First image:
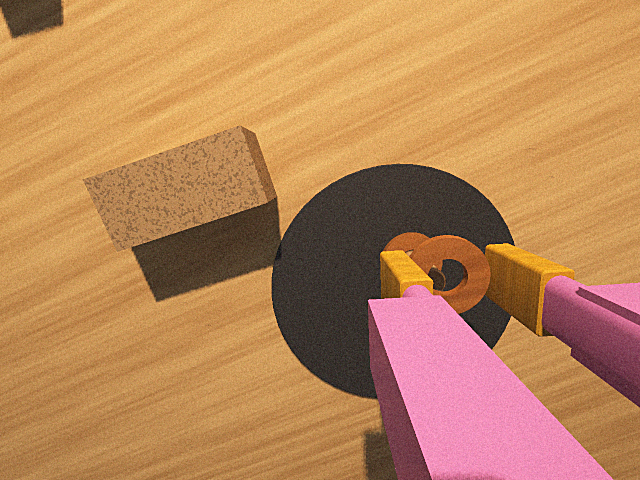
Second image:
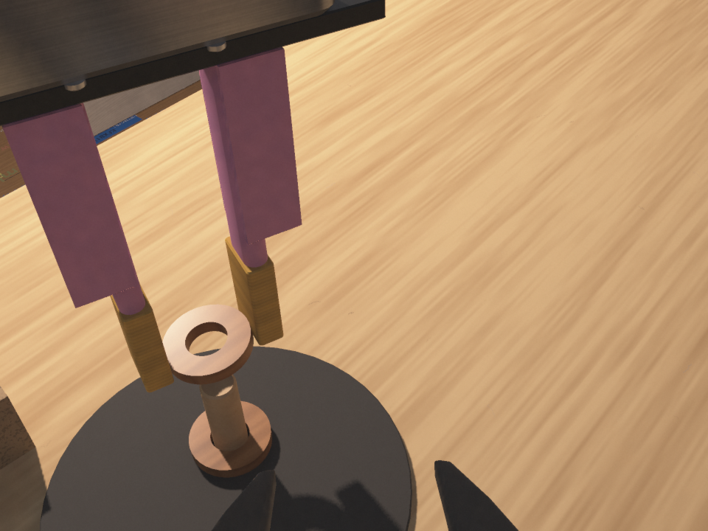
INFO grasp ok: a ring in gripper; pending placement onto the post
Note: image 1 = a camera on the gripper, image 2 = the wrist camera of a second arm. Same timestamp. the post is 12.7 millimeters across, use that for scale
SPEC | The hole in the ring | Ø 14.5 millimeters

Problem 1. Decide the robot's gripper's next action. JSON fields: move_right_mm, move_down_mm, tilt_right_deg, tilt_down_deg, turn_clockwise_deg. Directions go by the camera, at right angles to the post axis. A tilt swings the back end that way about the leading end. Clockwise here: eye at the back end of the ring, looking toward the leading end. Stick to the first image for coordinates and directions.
{"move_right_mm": -1.3, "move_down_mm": 7.3, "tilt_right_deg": 6, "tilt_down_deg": -1, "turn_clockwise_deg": 0}
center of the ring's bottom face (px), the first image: [444, 273]
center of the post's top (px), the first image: [431, 283]
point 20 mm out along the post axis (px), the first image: [448, 301]
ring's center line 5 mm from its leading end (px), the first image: [447, 277]
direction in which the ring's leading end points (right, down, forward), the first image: [0.09, -0.25, 0.96]
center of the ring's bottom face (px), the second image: [210, 347]
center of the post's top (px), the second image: [217, 383]
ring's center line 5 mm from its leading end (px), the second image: [206, 338]
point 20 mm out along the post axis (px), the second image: [208, 344]
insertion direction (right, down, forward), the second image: [0.03, 0.73, 0.68]
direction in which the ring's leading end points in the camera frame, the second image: [0.12, 0.69, 0.71]
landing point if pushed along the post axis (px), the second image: [214, 366]
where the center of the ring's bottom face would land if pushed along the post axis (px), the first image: [435, 266]
